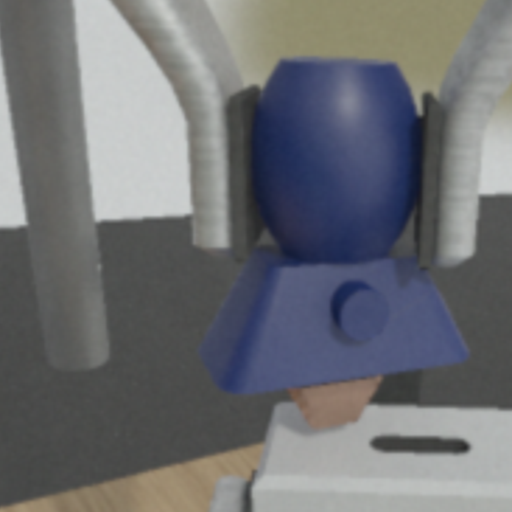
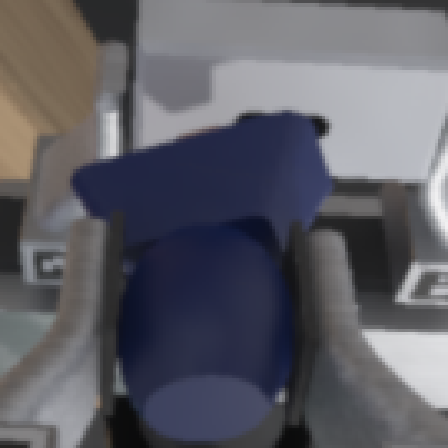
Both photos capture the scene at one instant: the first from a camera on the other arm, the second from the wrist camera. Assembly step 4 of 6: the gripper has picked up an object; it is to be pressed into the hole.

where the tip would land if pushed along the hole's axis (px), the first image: (333, 442)
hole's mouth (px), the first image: (420, 444)
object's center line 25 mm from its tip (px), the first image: (336, 272)
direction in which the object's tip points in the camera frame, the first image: [-0.04, 0.91, 0.42]
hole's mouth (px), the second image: (281, 126)
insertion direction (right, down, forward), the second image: [0.02, -0.62, 0.78]

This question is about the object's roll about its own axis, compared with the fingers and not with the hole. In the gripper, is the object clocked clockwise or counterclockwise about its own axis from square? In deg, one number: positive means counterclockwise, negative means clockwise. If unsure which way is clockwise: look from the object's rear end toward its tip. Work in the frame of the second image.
24
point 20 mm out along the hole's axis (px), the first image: (428, 330)

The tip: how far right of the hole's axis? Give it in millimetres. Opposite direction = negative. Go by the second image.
-14

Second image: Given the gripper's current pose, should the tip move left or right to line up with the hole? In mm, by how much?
14 mm right
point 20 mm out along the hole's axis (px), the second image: (292, 206)
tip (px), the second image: (200, 135)
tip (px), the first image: (334, 422)

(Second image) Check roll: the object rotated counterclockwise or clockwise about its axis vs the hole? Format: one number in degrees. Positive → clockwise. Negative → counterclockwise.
-24

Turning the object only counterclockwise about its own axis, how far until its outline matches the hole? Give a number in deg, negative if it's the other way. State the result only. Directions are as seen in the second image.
-24
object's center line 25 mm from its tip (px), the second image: (202, 241)

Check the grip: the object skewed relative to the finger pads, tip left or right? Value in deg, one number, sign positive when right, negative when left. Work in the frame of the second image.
0

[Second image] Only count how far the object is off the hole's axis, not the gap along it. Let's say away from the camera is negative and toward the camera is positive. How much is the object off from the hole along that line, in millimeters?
+2 mm
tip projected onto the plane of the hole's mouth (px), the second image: (199, 122)
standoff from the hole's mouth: 4 mm
